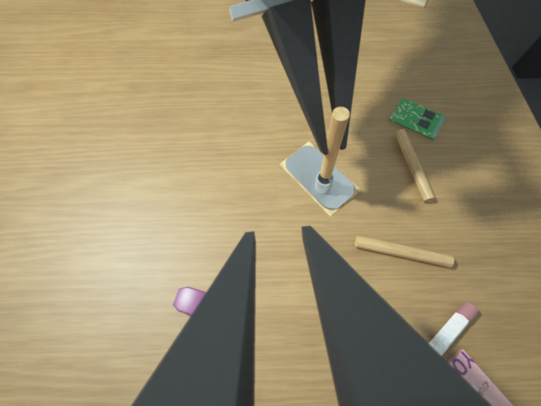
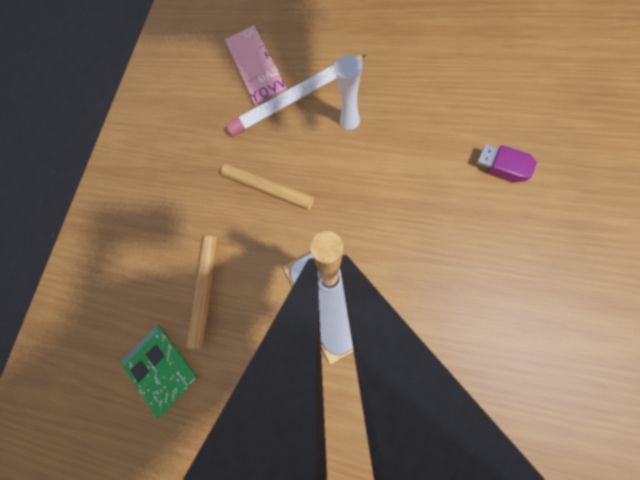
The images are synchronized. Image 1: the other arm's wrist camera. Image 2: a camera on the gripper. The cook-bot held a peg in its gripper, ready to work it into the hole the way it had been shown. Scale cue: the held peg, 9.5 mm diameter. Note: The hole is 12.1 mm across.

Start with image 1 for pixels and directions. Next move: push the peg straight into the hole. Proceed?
Yes. It's lined up and straight, so push it straight in.
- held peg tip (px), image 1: (326, 173)
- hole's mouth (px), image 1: (325, 177)
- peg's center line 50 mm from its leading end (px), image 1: (334, 138)
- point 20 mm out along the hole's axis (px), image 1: (327, 166)
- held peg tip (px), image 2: (329, 276)
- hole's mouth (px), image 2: (329, 278)
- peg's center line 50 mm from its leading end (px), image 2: (328, 261)
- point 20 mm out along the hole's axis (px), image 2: (329, 274)
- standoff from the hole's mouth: 8 mm
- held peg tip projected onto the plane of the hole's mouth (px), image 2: (329, 278)
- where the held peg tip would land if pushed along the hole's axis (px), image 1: (325, 177)

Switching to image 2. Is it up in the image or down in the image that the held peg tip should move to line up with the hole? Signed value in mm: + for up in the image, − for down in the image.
0
